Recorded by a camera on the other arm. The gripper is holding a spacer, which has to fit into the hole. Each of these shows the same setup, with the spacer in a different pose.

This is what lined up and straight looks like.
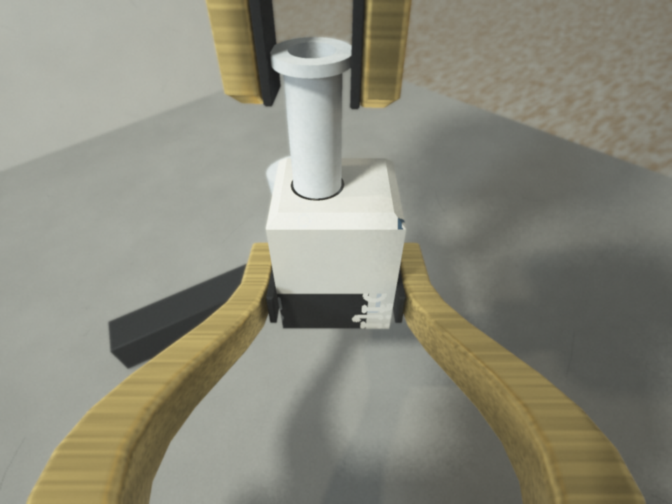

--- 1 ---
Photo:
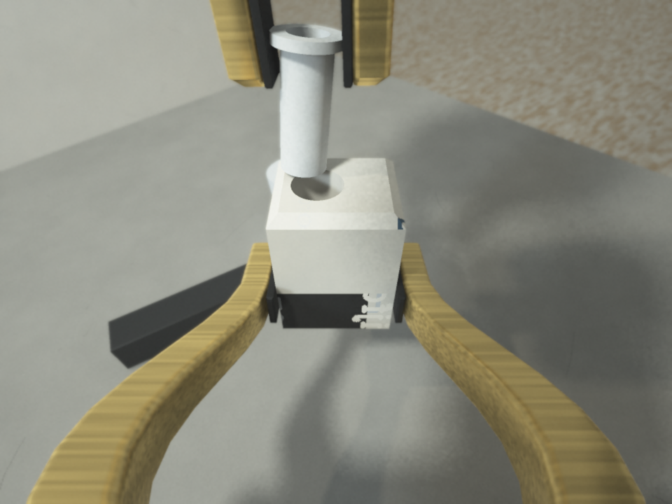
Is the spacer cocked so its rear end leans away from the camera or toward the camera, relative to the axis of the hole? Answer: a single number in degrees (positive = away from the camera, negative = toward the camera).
4

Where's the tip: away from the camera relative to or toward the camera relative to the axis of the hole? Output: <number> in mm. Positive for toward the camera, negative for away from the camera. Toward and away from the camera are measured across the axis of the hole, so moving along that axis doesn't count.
-6.5

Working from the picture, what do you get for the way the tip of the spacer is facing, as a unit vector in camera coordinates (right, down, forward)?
[-0.08, 0.75, 0.65]

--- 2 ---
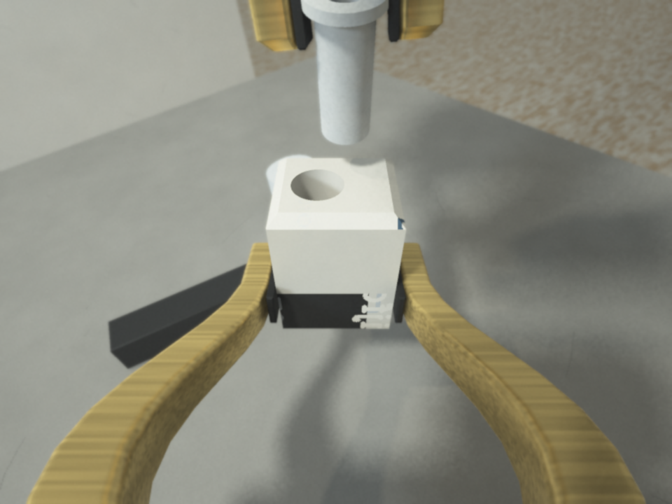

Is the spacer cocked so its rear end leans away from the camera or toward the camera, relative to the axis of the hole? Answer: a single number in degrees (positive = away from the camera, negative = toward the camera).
-14

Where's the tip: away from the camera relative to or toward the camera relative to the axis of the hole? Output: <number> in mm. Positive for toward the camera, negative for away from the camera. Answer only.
-7.7

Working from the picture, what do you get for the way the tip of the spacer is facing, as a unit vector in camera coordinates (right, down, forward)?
[0.02, 0.52, 0.85]

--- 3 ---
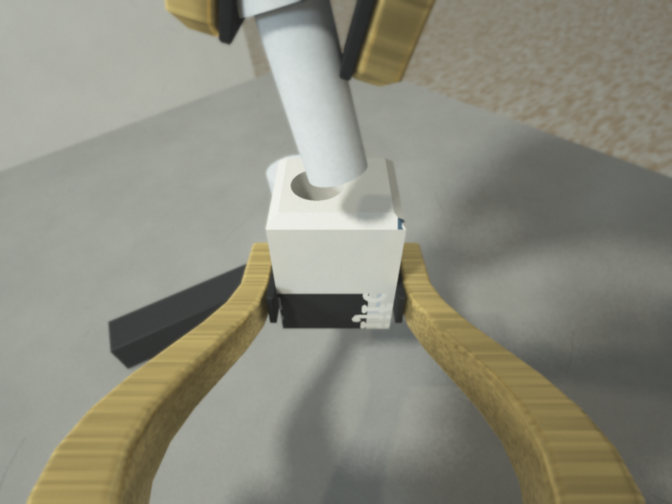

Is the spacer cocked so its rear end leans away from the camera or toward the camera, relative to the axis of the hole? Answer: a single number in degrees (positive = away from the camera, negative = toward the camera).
9

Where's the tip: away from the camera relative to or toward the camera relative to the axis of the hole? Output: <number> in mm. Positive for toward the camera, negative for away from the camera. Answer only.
14.2

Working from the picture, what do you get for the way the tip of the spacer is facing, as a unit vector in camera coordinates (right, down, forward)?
[0.26, 0.78, 0.57]

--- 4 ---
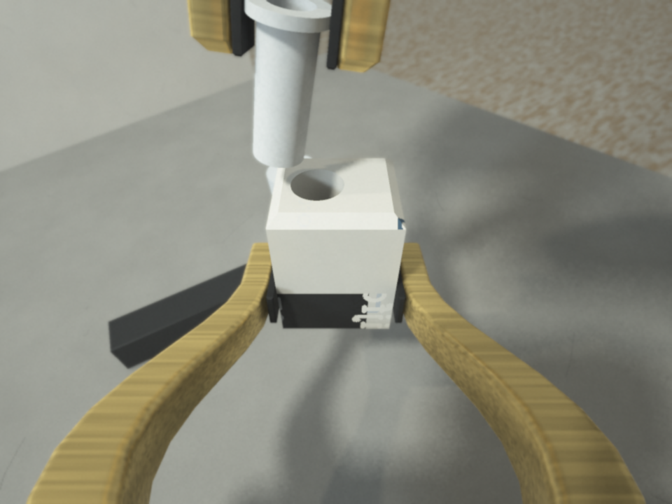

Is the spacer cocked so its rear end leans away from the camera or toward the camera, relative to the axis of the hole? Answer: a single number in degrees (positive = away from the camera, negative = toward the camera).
-2

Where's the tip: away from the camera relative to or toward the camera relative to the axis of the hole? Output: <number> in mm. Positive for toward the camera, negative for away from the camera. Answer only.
-1.2

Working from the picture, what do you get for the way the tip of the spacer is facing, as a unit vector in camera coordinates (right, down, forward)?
[-0.17, 0.69, 0.70]

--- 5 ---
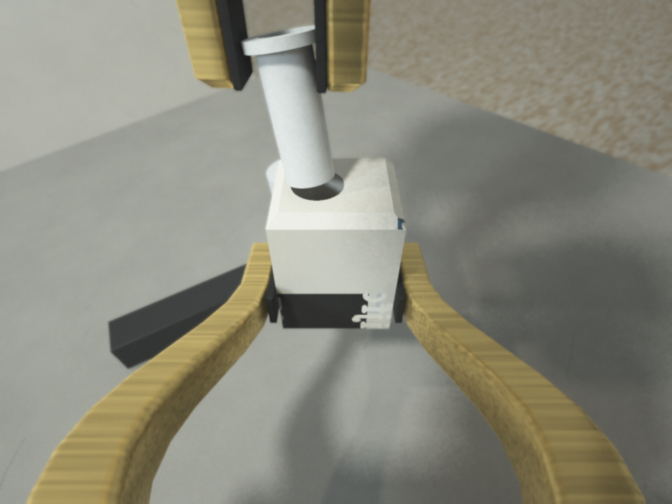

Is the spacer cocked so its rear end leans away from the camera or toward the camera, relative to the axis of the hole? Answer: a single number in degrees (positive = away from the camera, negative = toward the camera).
11

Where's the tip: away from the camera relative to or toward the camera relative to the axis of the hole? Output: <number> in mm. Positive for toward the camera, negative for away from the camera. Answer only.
0.4

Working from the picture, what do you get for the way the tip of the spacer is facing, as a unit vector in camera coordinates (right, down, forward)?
[0.16, 0.81, 0.56]

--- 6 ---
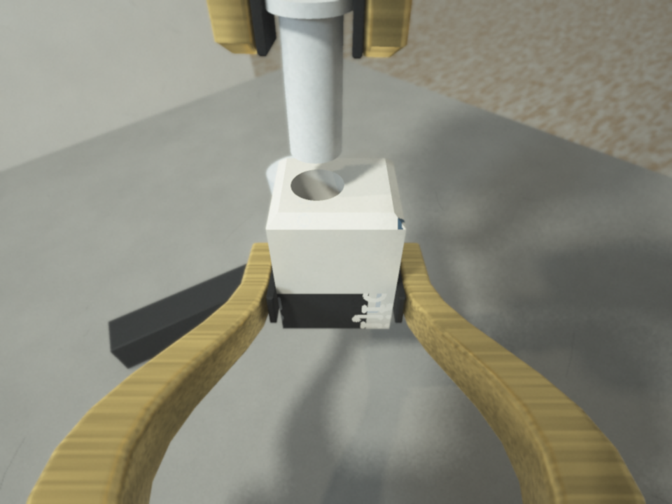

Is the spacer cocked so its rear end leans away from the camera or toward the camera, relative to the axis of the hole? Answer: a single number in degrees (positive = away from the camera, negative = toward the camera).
0

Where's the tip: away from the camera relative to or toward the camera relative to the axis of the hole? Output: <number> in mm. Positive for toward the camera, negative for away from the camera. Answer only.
0.0

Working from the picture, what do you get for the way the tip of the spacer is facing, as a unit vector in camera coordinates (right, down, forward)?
[0.00, 0.71, 0.71]

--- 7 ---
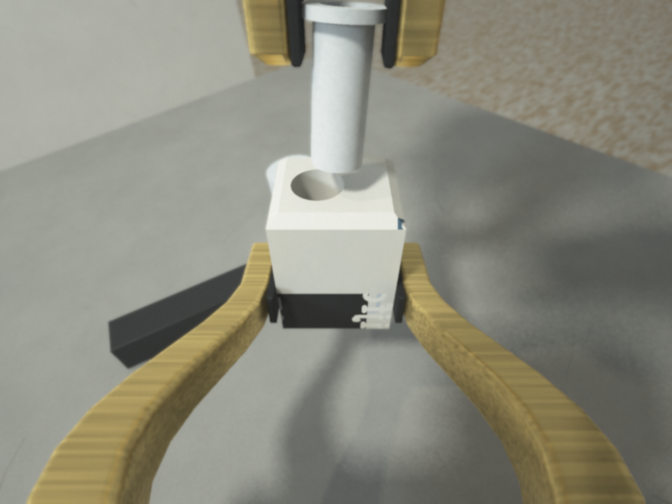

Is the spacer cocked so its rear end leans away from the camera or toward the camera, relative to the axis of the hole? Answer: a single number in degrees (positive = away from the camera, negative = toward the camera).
8

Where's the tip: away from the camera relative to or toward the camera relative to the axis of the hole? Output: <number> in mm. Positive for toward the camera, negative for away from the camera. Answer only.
1.5

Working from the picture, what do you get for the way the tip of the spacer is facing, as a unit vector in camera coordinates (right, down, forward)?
[-0.05, 0.80, 0.60]
